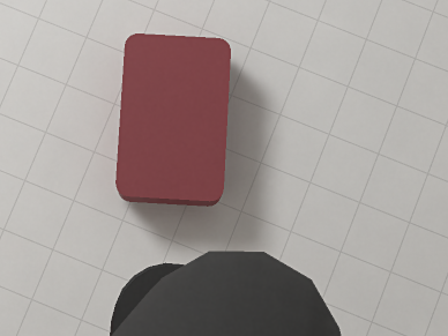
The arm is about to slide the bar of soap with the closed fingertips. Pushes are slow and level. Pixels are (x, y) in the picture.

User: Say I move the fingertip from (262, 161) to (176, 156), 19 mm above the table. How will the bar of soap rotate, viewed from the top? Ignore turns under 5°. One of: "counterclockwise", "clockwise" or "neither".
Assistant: clockwise
